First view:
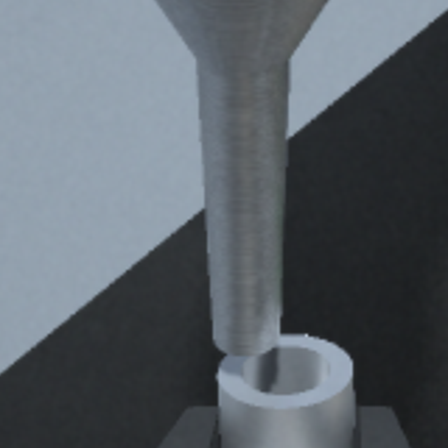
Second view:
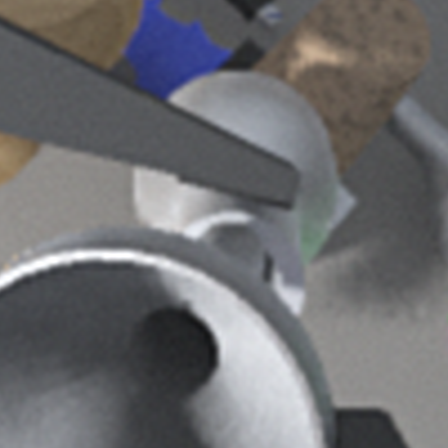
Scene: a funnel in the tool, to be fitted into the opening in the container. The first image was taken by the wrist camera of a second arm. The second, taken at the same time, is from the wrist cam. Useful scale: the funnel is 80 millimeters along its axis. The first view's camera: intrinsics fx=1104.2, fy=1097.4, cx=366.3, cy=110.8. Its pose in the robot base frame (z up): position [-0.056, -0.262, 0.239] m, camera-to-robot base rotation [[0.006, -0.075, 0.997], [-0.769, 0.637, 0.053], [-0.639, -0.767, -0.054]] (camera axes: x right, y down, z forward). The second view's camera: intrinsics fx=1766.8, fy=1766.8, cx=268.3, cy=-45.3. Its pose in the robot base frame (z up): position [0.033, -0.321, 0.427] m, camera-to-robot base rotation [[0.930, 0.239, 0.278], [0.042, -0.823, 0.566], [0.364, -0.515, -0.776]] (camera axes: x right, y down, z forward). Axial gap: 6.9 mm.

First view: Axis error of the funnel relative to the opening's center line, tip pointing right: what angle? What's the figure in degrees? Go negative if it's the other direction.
-1
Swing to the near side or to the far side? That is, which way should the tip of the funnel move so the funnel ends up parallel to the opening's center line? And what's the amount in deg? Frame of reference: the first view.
Near side, 7°
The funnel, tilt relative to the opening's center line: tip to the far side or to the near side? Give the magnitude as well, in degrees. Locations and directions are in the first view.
Far side, 7°
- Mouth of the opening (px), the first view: (285, 369)
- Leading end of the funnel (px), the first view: (246, 335)
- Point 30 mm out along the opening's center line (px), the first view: (280, 189)
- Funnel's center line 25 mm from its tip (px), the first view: (244, 191)
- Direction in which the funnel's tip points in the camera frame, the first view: [-0.04, 0.90, 0.44]
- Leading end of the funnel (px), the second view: (229, 256)
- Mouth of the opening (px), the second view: (232, 284)
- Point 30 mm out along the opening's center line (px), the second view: (229, 346)
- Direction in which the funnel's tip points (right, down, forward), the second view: [0.12, -0.07, 0.99]
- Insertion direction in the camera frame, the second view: [-0.01, -0.07, 1.00]
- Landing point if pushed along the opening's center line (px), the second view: (230, 244)
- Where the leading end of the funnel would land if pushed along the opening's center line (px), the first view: (248, 375)
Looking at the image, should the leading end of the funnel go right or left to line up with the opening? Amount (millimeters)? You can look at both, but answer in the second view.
Right, 0.3 mm
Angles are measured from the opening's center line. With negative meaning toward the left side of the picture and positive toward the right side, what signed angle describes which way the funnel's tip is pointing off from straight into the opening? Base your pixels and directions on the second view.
+7°
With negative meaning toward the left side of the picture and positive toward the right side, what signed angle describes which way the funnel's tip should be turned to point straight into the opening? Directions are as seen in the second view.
-7°
